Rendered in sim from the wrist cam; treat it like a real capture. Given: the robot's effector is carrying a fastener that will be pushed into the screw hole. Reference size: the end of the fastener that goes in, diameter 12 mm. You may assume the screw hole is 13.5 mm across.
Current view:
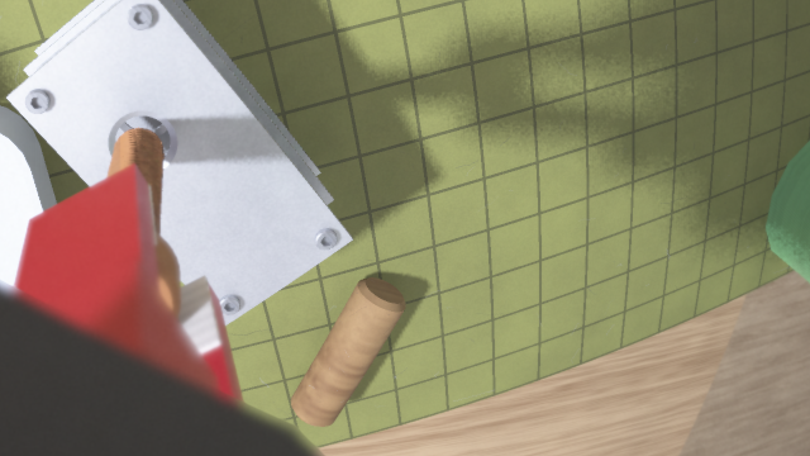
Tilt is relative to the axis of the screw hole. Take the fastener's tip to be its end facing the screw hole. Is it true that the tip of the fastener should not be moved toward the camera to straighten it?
No
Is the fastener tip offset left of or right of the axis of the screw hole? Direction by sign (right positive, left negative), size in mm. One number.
-0.8
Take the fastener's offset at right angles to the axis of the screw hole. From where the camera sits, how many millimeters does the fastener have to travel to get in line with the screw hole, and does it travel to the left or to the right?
0.8 mm, to the right
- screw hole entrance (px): (142, 143)
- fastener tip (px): (139, 150)
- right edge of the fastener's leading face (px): (163, 152)
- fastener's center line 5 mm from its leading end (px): (138, 158)
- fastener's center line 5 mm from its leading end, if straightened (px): (138, 159)
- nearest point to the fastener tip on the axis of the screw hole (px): (142, 153)
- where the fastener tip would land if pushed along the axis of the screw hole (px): (139, 141)
